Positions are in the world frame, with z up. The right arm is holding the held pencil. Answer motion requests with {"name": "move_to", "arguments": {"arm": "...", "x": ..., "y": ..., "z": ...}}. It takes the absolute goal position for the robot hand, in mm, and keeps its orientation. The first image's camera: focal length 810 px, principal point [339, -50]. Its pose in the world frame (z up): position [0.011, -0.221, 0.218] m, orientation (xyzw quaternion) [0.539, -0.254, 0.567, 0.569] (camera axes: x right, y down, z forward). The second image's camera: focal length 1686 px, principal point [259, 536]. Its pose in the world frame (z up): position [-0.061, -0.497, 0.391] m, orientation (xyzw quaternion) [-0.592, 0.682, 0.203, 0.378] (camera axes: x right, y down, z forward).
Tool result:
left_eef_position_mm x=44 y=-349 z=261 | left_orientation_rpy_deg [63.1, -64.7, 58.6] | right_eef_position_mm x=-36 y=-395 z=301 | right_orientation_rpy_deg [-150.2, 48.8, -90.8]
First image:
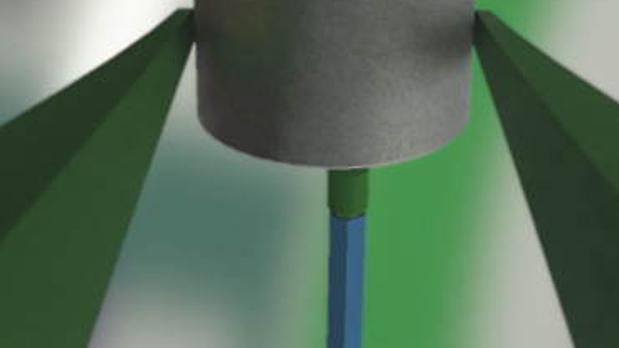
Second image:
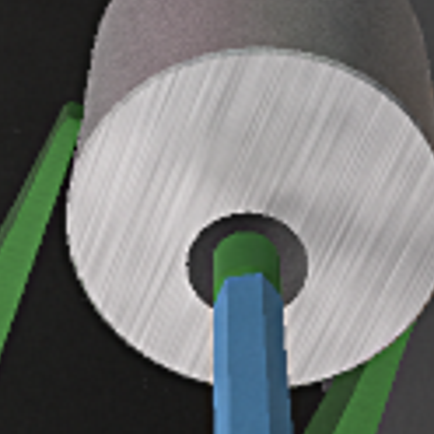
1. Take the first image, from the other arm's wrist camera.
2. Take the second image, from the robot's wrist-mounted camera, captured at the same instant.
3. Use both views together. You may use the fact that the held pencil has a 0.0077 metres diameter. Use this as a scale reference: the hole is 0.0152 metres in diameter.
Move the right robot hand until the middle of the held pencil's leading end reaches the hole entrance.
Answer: {"name": "move_to", "arguments": {"arm": "right", "x": -31, "y": -385, "z": 292}}
